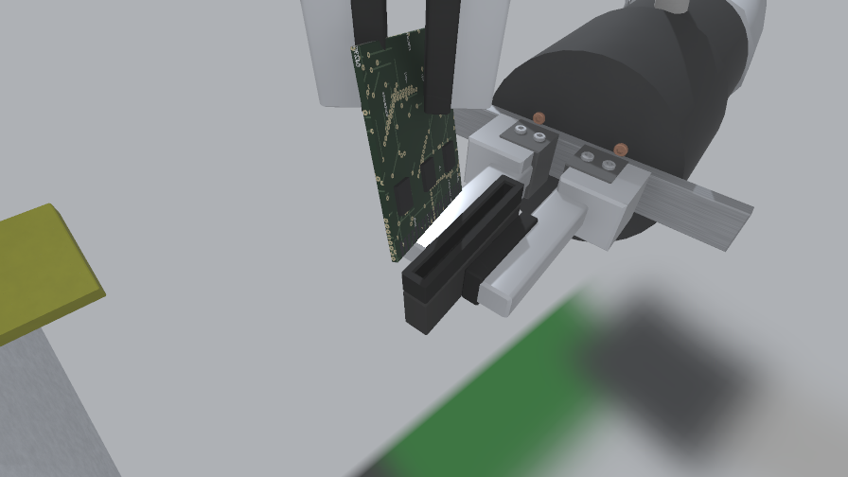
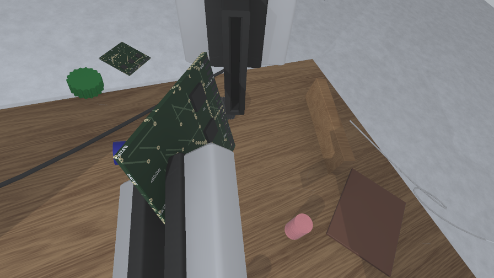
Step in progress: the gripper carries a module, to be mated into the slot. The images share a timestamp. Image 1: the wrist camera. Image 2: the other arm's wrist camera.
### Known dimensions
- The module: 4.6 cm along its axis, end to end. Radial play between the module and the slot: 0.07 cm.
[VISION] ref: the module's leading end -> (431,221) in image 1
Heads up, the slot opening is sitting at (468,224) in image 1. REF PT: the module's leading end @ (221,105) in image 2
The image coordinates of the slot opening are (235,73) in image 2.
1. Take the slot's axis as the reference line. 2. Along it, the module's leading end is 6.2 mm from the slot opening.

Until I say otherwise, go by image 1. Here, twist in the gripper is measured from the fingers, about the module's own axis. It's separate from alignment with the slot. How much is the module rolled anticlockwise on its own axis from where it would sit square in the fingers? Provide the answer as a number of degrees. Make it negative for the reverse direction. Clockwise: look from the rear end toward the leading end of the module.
-26

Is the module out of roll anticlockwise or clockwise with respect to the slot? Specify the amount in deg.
Anticlockwise, 16 degrees

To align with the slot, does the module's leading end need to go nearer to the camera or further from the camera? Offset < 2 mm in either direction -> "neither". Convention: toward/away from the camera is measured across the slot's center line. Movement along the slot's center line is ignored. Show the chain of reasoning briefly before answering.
Image 1: leading end at (431,221), slot at (468,224)
Image 2: leading end at (221,105), slot at (235,73)
Let g be the gap along the axis, d the offset away from image 1's camera, and s the offset to the right in image 1
s ≈ -9.9 mm
In image 1 it looks 0.0 mm out along the axis: 0.7 g + 0.72 d + 0.04 s = 0.0
In image 2 it looks 11.5 mm out along the axis: 0.72 g - 0.57 d - 0.4 s = 11.5
Solving: g = 6.2 mm, d = -5.4 mm
=> Further

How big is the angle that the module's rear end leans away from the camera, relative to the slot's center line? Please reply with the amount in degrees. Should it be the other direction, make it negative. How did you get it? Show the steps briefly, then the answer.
If it were straight, the module would be seen about 44° from end-on
It's seen about 65° from end-on
Its rear end leans 65 - 44 = 21° further from the camera, so its leading end points nearer to the camera
=> +21

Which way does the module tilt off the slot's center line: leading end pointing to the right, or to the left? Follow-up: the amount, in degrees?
Right, 8 degrees

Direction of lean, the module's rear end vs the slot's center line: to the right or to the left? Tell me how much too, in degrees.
Left, 8 degrees

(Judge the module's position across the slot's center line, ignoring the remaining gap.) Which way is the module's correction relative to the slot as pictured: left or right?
Right

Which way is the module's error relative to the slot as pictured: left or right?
Left
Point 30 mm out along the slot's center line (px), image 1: (475,135)
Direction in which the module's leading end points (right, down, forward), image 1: [0.13, 0.89, 0.45]
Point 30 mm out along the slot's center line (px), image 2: (233,148)
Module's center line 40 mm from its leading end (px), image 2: (168,193)
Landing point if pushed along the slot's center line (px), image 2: (221,92)
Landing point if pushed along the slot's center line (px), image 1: (432,237)
